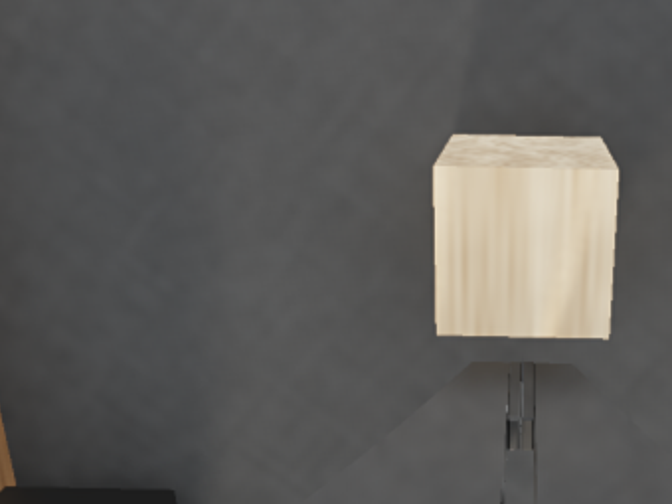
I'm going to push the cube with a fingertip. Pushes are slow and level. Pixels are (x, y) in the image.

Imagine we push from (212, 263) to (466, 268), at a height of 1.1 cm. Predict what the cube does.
It slides, and turns counterclockwise by about 25° (seen from above).

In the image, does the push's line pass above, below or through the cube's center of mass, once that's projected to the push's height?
Below it

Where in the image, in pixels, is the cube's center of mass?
(524, 228)

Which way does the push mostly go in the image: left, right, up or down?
right
